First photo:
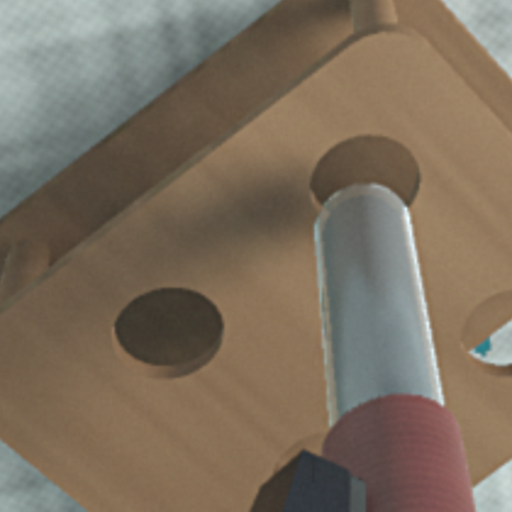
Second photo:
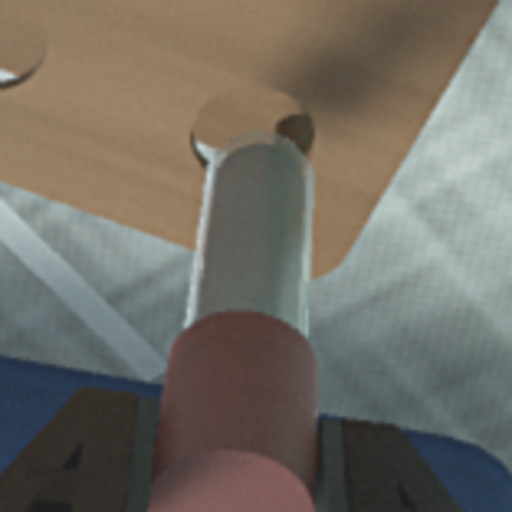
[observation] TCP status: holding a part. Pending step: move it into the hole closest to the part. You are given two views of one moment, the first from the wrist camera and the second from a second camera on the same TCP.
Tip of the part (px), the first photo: (361, 219)
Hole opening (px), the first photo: (365, 183)
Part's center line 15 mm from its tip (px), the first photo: (378, 348)
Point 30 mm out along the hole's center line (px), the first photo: (400, 445)
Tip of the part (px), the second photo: (261, 171)
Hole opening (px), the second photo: (253, 138)
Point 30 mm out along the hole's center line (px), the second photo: (240, 386)
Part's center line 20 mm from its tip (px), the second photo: (246, 329)
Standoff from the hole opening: 5.2 mm
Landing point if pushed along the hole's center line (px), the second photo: (262, 135)
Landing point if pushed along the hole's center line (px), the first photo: (356, 183)
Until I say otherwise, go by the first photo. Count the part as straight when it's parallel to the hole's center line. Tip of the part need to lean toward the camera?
No
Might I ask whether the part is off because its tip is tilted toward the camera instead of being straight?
Yes
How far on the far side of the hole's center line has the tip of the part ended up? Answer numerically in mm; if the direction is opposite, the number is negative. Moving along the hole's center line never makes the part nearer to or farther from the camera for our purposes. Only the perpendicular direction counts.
-0.2
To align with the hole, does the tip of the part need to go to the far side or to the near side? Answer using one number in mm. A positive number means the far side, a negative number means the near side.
0.2
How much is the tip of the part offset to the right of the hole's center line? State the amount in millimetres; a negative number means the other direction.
-0.9
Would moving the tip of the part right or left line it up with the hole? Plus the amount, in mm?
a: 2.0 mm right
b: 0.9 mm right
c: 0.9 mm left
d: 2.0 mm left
b
